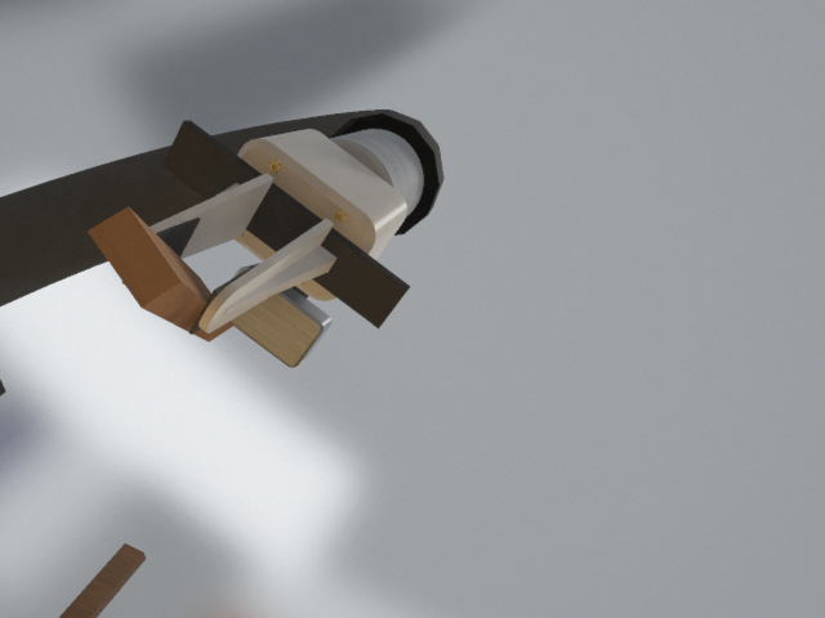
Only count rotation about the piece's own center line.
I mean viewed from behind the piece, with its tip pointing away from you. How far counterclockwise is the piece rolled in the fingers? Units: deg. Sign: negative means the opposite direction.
18
